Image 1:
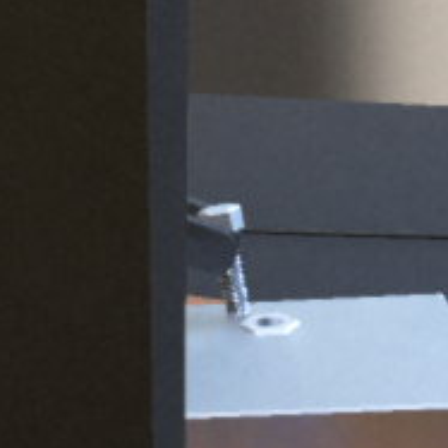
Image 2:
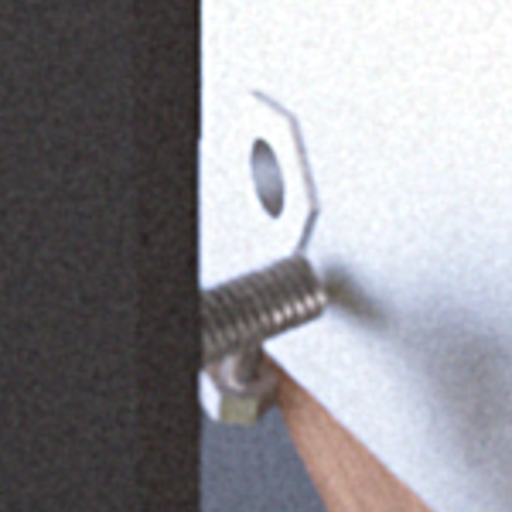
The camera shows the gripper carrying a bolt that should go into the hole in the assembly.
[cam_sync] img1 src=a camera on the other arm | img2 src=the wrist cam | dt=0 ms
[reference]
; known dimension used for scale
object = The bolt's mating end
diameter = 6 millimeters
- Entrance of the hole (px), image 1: (269, 322)
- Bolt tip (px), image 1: (238, 312)
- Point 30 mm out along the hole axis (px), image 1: (263, 201)
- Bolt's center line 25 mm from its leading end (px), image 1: (219, 214)
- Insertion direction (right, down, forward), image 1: [0.07, 0.98, 0.21]
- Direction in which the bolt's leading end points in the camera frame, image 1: [0.19, 0.97, 0.13]
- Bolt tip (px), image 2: (306, 284)
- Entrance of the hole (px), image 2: (267, 178)
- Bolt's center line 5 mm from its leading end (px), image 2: (250, 306)
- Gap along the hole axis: 1 mm
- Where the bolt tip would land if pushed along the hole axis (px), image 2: (312, 282)
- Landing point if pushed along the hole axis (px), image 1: (238, 314)
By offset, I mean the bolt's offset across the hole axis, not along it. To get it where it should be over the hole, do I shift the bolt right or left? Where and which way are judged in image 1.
right
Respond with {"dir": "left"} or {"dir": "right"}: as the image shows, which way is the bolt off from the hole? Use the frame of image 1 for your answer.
{"dir": "left"}
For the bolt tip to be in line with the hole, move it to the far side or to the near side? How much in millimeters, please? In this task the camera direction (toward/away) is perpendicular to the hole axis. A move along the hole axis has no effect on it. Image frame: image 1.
Near side, 6 mm
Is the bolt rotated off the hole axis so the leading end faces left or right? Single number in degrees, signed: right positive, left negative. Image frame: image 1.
8
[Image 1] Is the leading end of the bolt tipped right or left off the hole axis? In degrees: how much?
Right, 8°
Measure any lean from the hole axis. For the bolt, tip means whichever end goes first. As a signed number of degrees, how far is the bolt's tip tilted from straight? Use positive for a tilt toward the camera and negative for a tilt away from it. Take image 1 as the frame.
+4°
